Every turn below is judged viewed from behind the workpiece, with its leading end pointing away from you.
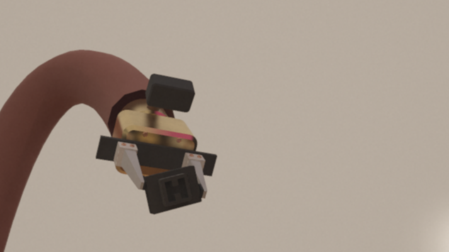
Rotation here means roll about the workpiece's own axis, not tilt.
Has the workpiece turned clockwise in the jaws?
yes
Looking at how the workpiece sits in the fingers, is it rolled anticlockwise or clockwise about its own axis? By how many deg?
clockwise, 21.8 degrees
